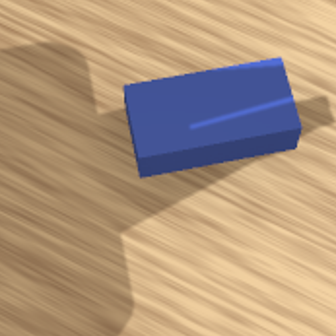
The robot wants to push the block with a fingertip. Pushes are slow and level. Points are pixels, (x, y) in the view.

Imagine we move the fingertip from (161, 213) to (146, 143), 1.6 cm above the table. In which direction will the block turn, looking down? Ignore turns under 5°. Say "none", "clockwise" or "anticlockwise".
clockwise
